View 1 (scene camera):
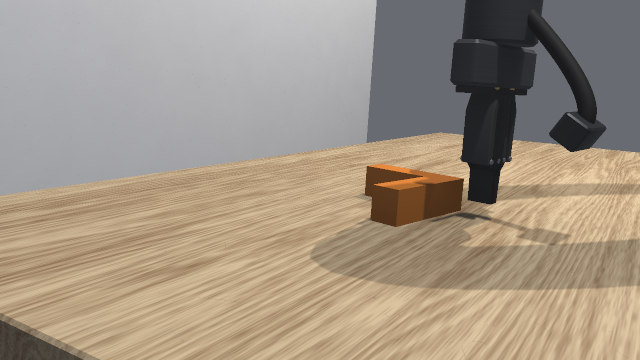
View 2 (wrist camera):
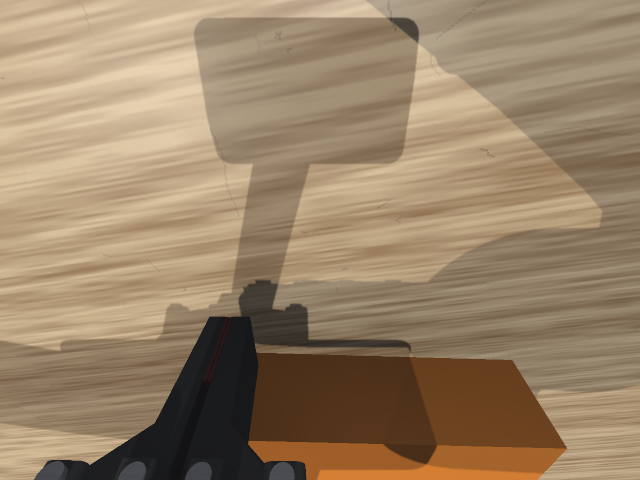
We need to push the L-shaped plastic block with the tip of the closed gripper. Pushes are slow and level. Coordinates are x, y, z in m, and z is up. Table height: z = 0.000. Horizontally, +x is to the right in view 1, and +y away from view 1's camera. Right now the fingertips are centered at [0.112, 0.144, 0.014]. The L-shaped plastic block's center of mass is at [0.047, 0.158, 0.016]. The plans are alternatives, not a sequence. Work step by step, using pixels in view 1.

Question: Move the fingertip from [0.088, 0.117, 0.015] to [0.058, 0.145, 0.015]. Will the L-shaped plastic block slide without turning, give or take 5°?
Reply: Center of mass: [411, 192]
Path: [463, 205] to [425, 196]
Looking along the push, its line passes 0.002 m left of the center of mass.
That leaves almost no lever to turn it.
Answer: Yes

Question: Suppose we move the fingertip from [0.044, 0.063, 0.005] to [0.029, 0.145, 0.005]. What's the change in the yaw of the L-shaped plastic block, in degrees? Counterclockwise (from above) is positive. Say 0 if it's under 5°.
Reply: Center of mass: [411, 192]
Path: [425, 229] to [395, 206]
Looking along the push, its line passes 0.019 m left of the center of mass.
Pushing on the left turns it clockwise.
Answer: -28

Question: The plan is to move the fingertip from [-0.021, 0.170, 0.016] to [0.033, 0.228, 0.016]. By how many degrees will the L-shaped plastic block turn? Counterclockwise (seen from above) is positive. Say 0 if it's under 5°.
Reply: Center of mass: [411, 192]
Path: [342, 187] to [389, 180]
Looking along the push, its line passes 0.058 m left of the center of mass.
Pushing on the left turns it clockwise.
Answer: -27

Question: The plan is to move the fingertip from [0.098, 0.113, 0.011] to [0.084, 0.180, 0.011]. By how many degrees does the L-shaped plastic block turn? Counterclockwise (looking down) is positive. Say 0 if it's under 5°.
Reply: Center of mass: [411, 192]
Path: [475, 211] to [444, 195]
Looking along the push, its line passes 0.042 m right of the center of mass.
Pushing on the right turns it counterclockwise.
Answer: 23

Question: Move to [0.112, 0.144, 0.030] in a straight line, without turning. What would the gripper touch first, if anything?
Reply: Path of the gripper's tip: [481, 201] to [483, 185]
Height above the table: 0.014 m to 0.030 m
Nothing is in the way.
Answer: Nothing

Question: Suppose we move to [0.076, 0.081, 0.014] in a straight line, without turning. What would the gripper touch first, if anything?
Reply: Path of the gripper's tip: [481, 201] to [460, 215]
Height above the table: 0.014 m to 0.014 m
Nothing is in the way.
Answer: Nothing
